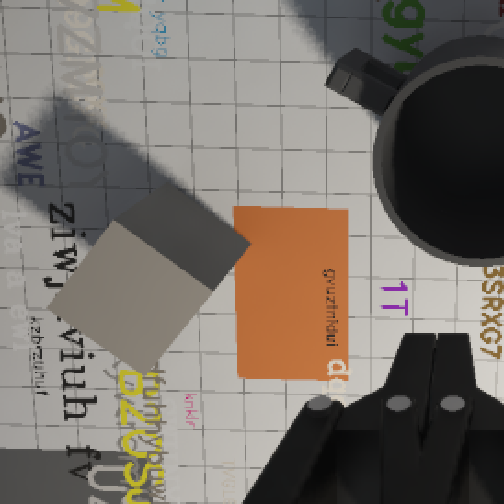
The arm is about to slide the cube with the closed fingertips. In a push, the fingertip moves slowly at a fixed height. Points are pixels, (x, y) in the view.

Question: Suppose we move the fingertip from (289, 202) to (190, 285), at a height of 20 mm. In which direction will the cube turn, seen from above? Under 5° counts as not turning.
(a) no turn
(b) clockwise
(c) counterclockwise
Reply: b
